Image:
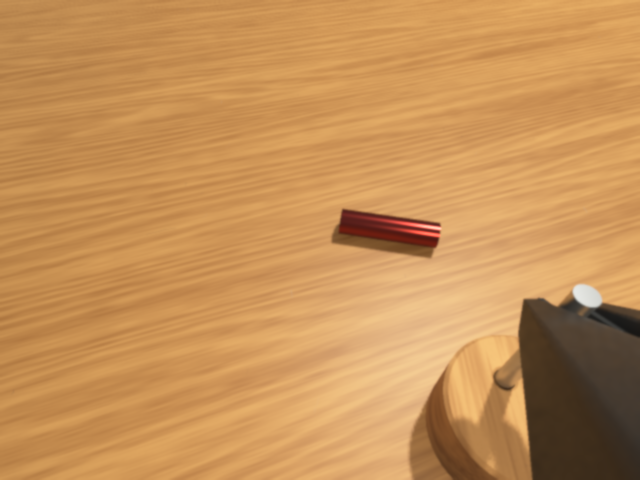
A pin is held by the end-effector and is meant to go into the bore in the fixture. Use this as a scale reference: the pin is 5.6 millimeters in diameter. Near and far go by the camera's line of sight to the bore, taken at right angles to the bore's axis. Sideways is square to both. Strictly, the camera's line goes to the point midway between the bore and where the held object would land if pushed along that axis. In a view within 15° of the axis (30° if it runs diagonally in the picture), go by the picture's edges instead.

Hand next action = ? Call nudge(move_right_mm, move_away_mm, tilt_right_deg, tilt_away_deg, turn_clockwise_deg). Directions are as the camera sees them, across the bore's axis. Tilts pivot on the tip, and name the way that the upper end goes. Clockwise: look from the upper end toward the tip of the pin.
nudge(0.0, 0.0, 0, 0, 0)

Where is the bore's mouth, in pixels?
(505, 378)

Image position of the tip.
(505, 378)

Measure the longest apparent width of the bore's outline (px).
25 px

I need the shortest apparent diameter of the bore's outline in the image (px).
18 px

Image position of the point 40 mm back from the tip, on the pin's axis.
(573, 309)

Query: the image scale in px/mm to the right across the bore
3.9

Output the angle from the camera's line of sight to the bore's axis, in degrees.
31.9 deg

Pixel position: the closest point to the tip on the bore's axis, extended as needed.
(505, 378)

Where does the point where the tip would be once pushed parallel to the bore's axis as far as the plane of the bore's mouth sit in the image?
(505, 378)

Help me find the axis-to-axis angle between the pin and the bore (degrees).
0.0 deg
